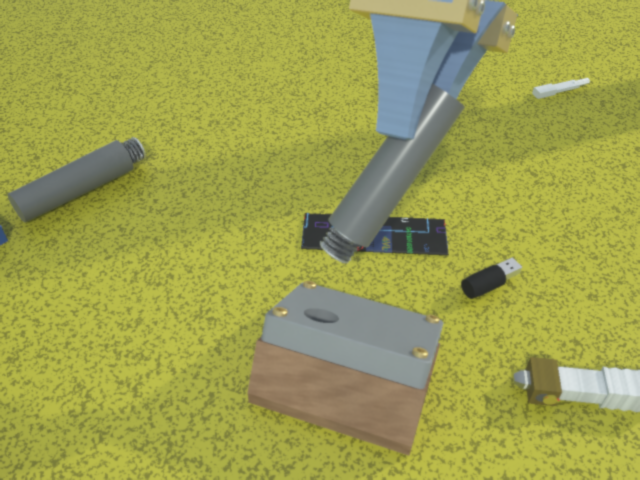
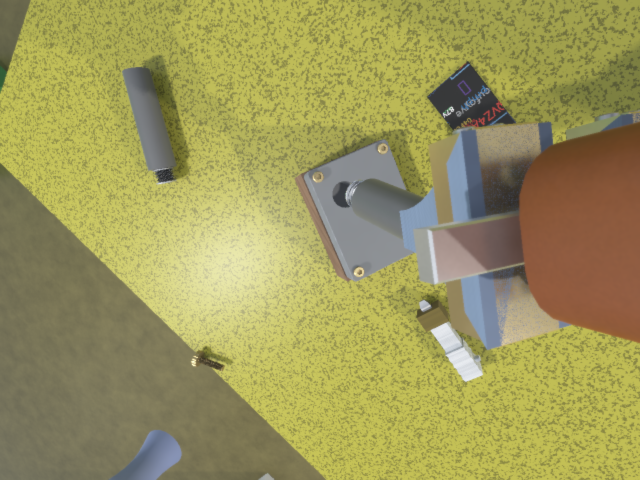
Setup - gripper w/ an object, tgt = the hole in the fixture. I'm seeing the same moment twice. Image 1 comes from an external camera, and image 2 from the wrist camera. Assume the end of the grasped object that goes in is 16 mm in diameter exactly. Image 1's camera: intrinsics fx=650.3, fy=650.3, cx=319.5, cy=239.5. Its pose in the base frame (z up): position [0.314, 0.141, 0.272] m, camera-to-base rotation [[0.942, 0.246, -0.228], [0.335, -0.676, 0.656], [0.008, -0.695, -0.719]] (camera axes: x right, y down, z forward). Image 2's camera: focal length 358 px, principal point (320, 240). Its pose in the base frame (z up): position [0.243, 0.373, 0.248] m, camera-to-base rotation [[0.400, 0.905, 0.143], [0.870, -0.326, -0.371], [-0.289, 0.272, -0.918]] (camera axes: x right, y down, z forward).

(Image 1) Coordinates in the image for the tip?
(333, 253)
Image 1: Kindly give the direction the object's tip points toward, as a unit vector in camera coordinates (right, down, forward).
[-0.56, 0.80, 0.22]
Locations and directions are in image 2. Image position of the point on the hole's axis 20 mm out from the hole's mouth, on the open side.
(355, 192)
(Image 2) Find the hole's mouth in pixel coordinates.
(345, 194)
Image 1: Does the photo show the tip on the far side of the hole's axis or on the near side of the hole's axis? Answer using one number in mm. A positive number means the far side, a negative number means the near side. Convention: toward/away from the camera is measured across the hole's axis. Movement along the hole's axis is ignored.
-3.1
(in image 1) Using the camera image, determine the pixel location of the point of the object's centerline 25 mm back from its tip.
(366, 207)
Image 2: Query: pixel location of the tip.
(357, 193)
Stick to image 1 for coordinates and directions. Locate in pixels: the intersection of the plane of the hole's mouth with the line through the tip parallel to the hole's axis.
(320, 317)
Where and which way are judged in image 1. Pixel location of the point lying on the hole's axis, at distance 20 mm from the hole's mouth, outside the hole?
(329, 274)
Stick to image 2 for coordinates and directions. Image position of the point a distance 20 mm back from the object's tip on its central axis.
(379, 203)
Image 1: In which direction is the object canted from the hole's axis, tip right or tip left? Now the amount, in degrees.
23.1° left
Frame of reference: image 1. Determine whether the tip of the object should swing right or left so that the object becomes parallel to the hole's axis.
Right
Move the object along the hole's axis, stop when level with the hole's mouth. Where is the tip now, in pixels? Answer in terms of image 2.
(341, 197)
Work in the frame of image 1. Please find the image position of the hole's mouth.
(321, 315)
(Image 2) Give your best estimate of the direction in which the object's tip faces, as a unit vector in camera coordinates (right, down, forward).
[-0.45, -0.35, 0.82]
